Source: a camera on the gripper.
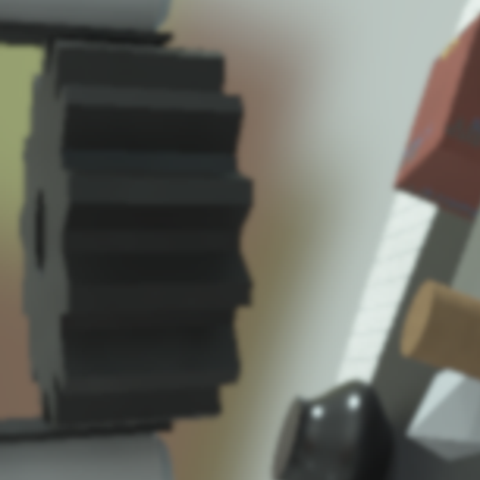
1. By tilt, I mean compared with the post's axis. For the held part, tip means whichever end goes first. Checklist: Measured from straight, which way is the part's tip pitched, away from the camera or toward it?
The tip is pitched 14.0° away from the camera.

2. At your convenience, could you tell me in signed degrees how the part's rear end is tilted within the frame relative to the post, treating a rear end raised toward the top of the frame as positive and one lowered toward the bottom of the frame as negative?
-19.9°

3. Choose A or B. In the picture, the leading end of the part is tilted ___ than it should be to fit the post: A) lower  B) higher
B
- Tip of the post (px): (417, 318)
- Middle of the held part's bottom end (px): (199, 233)
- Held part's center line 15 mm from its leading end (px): (74, 233)
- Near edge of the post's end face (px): (426, 321)
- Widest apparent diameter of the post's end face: 79 px
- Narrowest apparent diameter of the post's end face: 19 px
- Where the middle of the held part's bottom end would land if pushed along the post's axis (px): (419, 316)
